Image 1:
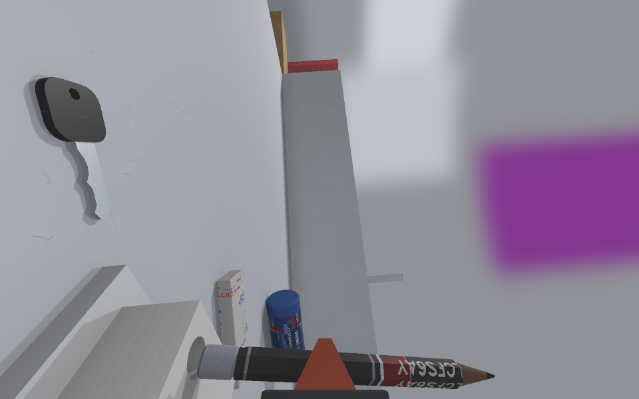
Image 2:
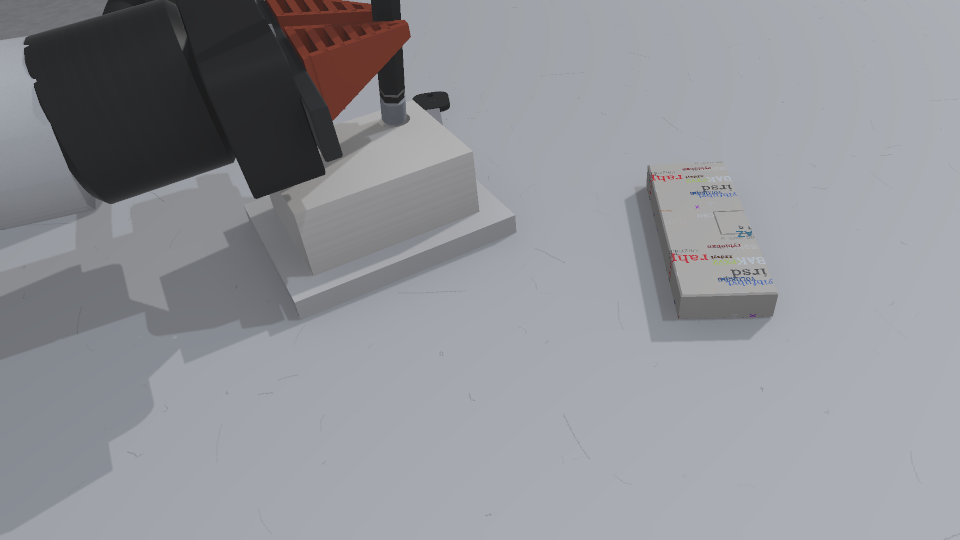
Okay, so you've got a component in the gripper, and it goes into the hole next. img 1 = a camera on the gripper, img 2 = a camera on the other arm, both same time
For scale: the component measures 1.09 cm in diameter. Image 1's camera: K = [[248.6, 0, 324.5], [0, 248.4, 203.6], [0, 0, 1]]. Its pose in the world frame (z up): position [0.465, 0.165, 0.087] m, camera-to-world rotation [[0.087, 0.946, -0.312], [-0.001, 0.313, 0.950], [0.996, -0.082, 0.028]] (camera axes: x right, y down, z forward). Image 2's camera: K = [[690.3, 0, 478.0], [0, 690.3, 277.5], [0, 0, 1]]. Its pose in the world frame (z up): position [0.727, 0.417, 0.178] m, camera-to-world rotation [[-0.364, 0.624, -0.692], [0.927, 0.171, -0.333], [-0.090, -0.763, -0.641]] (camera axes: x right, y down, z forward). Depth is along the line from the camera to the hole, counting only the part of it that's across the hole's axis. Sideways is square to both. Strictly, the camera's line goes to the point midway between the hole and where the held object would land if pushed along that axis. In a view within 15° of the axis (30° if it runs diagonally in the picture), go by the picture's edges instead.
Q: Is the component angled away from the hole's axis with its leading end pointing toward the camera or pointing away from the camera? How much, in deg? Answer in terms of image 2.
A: 15.6° away
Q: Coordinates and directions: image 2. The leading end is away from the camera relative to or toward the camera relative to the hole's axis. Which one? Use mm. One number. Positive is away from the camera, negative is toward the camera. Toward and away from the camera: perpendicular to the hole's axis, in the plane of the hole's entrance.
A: -1.5
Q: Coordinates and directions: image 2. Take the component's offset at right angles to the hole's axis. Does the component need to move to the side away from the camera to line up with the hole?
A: Yes
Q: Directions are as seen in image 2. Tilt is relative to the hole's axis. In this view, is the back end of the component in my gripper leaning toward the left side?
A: No
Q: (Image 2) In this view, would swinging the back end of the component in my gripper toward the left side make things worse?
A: No
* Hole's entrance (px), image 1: (197, 357)
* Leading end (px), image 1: (201, 360)
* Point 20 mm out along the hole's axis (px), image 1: (251, 352)
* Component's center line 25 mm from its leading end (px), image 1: (270, 364)
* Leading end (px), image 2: (394, 118)
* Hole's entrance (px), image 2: (394, 120)
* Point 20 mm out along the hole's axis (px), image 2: (386, 77)
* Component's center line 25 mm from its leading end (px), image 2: (390, 71)
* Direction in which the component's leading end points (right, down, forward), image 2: [-0.04, 0.58, 0.81]
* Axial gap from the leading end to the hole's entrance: 1.4 mm
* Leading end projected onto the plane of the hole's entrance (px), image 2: (394, 121)
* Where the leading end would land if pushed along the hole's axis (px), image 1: (197, 361)
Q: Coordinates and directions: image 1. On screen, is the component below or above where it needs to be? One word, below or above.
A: below
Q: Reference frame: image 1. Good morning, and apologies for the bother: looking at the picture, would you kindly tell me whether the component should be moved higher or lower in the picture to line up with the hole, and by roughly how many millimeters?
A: Higher, by 1.2 mm
